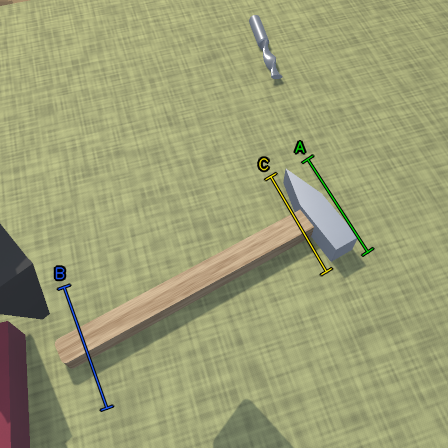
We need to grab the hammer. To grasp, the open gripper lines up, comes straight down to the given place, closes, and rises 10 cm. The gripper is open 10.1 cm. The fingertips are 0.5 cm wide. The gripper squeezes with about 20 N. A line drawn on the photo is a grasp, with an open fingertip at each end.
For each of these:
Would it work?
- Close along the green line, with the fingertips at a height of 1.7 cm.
No
